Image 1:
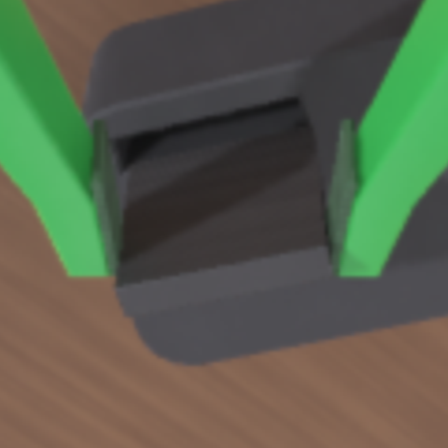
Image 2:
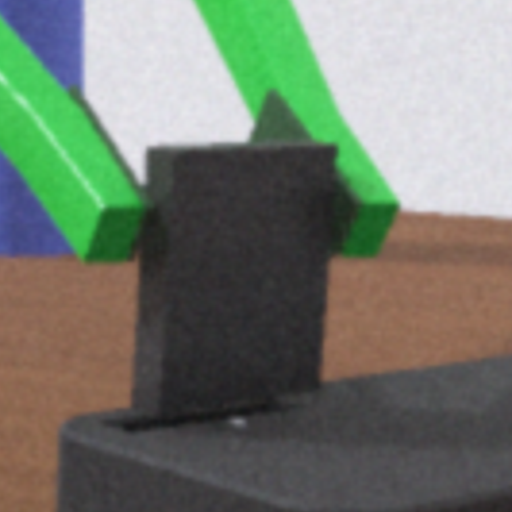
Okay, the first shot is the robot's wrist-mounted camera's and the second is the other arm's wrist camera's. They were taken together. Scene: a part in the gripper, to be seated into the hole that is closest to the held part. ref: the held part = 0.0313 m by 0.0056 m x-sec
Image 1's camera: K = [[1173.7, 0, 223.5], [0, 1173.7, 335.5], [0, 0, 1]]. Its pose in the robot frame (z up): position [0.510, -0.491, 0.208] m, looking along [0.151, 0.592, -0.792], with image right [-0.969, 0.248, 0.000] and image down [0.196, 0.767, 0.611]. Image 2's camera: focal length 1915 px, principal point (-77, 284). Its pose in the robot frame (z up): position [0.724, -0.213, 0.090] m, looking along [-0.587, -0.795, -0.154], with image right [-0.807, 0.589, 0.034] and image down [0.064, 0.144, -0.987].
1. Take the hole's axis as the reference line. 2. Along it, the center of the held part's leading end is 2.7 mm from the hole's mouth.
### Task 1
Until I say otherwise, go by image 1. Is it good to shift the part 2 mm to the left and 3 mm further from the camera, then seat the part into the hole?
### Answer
Not yet. That move goes the wrong way. Move the part 2 mm to the left and 3 mm nearer to the camera. Then guide it straight in.
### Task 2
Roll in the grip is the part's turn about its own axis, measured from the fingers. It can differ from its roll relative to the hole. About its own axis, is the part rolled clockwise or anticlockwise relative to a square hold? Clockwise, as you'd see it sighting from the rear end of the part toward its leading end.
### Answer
Anticlockwise
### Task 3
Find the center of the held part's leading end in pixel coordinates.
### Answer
(224, 158)
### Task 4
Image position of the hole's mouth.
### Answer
(209, 136)
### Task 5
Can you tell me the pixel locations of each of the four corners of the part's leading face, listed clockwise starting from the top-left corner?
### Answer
(129, 164), (312, 124), (319, 152), (139, 191)
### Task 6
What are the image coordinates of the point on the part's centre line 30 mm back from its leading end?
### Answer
(223, 261)
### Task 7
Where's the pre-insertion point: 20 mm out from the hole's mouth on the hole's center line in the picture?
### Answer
(208, 198)
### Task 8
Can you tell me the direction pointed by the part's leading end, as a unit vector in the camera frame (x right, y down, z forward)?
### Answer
[0.00, -0.62, 0.78]
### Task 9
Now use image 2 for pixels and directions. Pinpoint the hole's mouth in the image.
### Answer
(202, 414)
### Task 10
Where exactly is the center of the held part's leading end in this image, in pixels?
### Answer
(228, 398)
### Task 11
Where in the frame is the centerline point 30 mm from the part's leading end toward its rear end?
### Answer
(242, 184)
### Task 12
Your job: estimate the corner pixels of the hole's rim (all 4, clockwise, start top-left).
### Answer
(101, 422), (265, 398), (297, 407), (132, 431)
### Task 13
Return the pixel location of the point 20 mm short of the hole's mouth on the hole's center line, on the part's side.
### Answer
(210, 273)
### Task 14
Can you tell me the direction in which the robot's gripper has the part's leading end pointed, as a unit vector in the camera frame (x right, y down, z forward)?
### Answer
[-0.04, 0.98, 0.17]
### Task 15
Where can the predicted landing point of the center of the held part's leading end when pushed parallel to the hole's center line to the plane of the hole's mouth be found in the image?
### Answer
(226, 417)
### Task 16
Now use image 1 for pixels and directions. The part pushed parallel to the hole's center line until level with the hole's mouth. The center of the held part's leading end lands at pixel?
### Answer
(224, 150)
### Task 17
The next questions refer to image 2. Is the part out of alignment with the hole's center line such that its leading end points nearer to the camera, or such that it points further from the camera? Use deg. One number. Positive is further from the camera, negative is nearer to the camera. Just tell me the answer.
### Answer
1
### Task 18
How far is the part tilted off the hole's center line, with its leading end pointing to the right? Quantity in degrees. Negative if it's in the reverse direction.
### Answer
0
